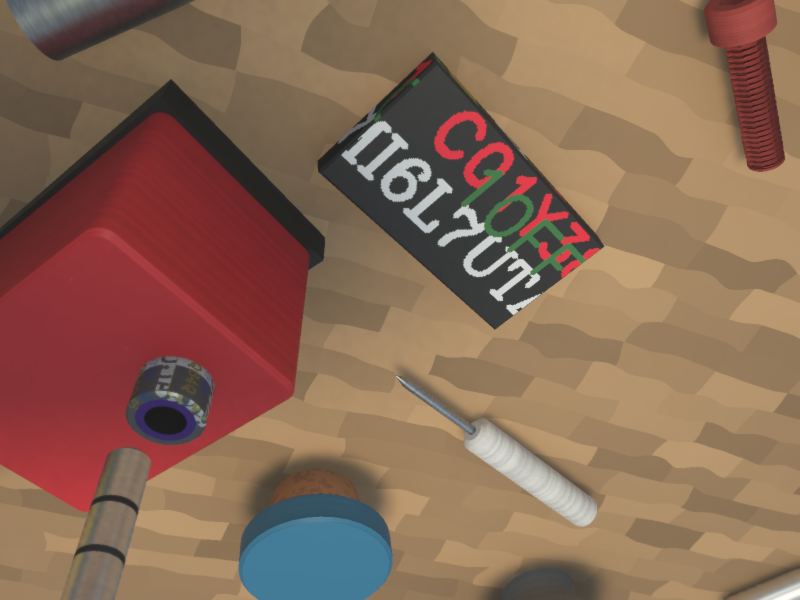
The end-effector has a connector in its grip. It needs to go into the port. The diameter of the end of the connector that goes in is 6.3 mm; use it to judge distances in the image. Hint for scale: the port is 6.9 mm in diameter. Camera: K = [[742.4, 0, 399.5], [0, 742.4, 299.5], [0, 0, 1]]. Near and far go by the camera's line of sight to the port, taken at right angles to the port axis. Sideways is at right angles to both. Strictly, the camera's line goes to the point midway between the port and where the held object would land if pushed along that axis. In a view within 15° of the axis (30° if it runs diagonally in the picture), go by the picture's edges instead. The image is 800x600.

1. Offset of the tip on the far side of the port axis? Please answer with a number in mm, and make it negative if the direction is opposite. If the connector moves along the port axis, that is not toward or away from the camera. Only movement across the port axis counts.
-3.9

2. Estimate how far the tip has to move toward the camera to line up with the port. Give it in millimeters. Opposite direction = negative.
-3.9

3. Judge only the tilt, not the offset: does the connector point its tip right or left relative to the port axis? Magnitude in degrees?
left, 1°

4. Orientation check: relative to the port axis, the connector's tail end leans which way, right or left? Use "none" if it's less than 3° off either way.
none
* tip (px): (130, 456)
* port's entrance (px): (165, 420)
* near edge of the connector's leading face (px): (132, 447)
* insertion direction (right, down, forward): [-0.03, -0.62, 0.79]
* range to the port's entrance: 13.0 cm
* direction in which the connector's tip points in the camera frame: [-0.04, -0.64, 0.77]
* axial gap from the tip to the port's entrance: 11.6 mm
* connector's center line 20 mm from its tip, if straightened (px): (89, 579)
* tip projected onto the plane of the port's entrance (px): (148, 399)
